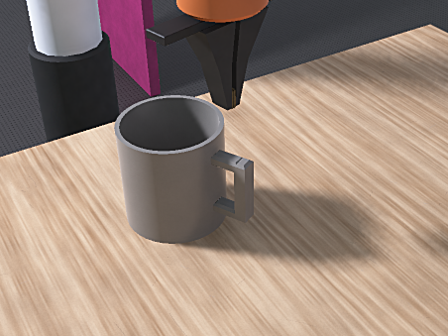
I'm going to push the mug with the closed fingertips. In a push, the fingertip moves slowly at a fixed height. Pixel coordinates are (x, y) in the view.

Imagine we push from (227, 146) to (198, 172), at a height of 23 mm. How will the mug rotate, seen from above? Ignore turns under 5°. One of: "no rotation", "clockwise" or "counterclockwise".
no rotation
